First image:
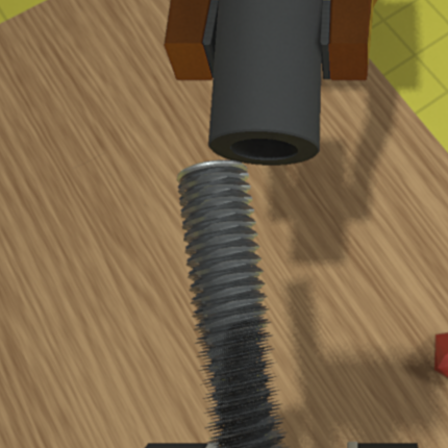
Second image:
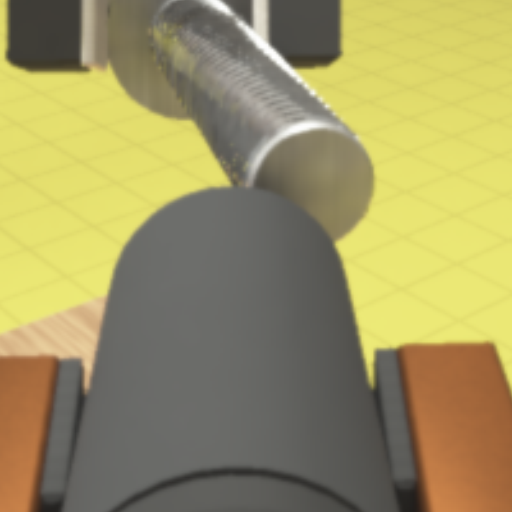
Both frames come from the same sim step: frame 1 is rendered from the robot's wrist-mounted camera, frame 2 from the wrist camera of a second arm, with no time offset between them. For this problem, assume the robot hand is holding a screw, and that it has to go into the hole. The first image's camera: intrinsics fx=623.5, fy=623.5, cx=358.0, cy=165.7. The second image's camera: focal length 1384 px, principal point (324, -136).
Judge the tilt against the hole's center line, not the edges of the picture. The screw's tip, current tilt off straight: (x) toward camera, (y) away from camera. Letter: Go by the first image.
y

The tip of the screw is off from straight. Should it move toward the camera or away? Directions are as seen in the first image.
toward

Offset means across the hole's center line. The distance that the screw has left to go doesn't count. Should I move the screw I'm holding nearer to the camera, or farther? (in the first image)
I should move it farther.

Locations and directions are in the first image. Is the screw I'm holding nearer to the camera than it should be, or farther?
It's nearer than it should be.
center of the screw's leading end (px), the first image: (212, 171)
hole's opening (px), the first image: (264, 149)
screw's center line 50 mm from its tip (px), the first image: (243, 408)
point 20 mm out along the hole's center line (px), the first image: (260, 231)
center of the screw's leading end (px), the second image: (312, 188)
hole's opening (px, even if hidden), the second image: (229, 301)
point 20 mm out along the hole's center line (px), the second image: (228, 234)
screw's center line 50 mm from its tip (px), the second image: (229, 79)
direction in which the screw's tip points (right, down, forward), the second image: [0.26, 0.10, -0.96]
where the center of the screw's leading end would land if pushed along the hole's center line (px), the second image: (317, 213)
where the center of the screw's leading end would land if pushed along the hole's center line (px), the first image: (214, 136)
